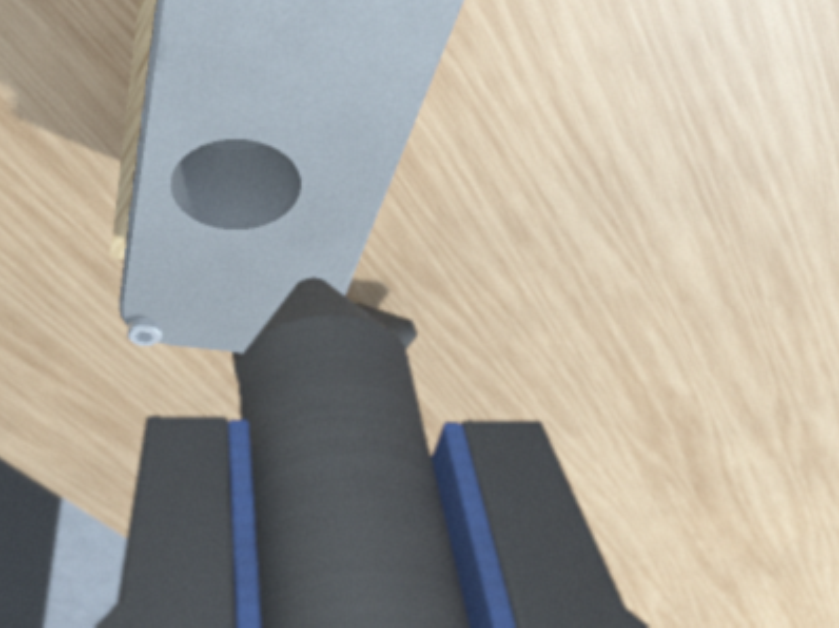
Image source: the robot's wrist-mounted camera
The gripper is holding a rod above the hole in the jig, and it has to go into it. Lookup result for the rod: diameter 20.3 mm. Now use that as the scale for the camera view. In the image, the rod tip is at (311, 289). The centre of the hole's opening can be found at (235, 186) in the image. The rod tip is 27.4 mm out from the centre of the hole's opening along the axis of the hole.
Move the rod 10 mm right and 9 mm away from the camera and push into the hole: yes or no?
No. That move goes the wrong way. Swing the rod's rear end 2.4 deg left and 2.1 deg away from the camera, pivoting on its tip. Shift the rod 10 mm left and 9 mm away from the camera. Then guide it straight in.
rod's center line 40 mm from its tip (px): (356, 615)
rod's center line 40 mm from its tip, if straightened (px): (339, 621)
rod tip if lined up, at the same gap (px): (236, 330)
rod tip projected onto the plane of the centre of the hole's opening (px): (299, 144)
